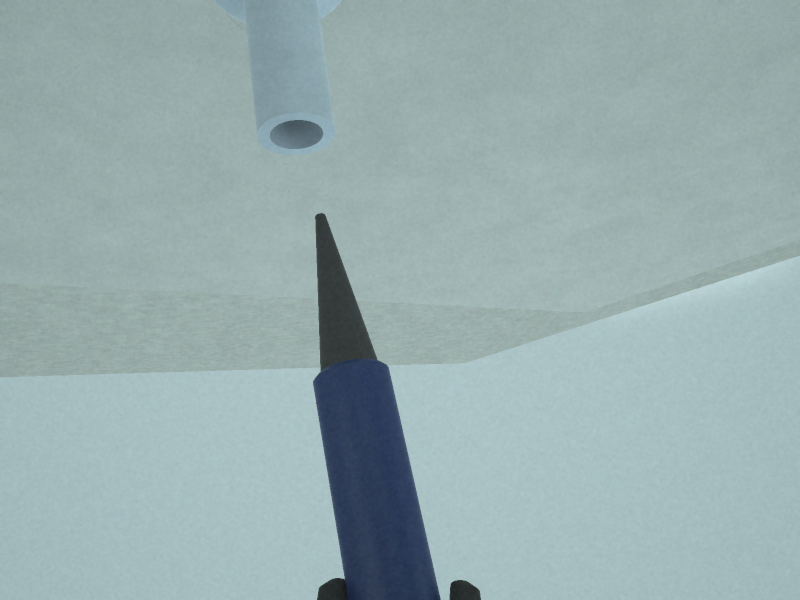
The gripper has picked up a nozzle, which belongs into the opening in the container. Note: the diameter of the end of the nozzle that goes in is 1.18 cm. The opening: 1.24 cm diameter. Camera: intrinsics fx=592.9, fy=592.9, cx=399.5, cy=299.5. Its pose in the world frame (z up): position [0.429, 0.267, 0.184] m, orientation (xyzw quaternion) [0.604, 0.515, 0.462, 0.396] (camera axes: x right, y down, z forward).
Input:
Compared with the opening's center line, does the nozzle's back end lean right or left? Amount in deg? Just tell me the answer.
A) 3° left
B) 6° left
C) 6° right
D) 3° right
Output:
D
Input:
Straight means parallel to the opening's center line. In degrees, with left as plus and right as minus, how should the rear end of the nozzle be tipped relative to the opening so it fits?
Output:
+3°
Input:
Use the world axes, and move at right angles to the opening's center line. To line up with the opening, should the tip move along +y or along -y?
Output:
-y
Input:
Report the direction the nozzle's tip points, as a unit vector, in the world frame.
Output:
[0.18, -0.08, -0.98]
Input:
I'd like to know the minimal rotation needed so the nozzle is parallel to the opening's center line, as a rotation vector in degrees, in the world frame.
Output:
[4, 10, 0]
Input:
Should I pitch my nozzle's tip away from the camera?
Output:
No.
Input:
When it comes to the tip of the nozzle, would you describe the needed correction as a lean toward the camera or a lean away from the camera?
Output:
Toward
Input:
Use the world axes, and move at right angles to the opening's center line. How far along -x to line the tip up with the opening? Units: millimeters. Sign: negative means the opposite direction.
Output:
+0.2
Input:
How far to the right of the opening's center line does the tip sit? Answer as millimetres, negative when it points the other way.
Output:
+3.1
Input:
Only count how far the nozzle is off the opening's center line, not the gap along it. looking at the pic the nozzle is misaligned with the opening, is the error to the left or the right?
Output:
to the right
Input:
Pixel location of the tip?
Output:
(320, 216)
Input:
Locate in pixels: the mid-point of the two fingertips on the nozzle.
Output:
(399, 590)
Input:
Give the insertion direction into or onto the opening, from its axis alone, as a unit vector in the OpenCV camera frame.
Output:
[-0.15, -0.95, 0.26]
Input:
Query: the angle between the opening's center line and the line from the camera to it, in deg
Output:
58°
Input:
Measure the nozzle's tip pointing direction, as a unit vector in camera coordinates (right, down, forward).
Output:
[-0.22, -0.88, 0.43]
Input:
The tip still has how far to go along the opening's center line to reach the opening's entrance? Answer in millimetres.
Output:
21.1 mm
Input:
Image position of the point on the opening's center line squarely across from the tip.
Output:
(306, 218)
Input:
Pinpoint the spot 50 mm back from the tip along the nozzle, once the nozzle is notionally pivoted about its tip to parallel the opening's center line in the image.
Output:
(348, 442)
